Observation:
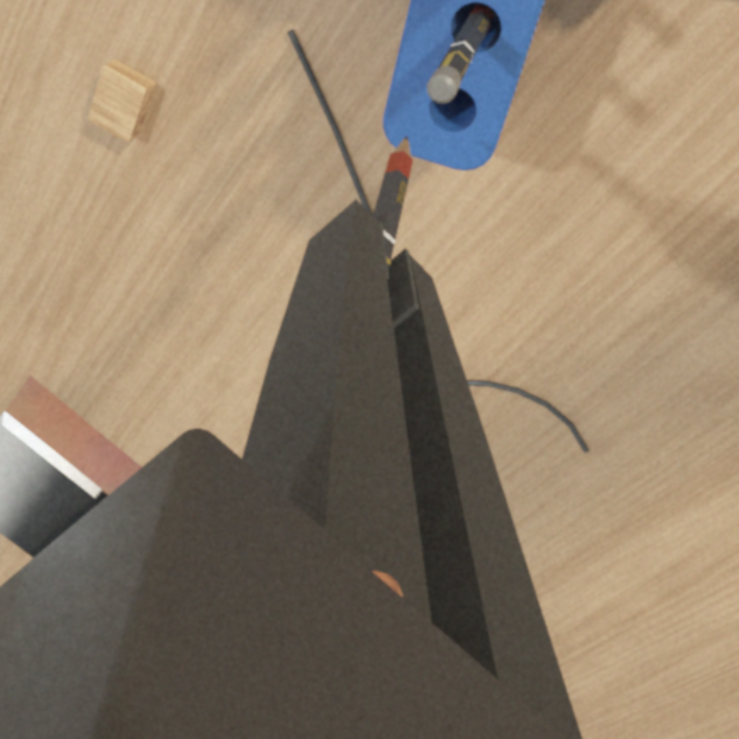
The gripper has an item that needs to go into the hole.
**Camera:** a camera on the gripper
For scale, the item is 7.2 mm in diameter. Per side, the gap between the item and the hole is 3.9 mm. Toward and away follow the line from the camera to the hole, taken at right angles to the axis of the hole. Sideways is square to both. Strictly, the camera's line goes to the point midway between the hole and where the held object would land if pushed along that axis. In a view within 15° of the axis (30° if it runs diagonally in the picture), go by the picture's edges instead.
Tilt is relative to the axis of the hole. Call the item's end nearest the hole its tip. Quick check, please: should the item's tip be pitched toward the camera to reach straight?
Yes

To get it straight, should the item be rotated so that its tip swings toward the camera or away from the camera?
Toward the camera

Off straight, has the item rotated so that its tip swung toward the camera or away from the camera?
Away from the camera

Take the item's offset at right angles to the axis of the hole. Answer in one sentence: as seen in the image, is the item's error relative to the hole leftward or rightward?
Its error is leftward.

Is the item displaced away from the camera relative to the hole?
No

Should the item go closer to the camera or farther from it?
Farther

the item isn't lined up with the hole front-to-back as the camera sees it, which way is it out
forward, toward the camera

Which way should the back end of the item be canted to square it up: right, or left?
It should be canted left.

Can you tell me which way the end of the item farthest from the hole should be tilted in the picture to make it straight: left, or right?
Left

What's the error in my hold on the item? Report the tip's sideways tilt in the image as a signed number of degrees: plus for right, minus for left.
-6°
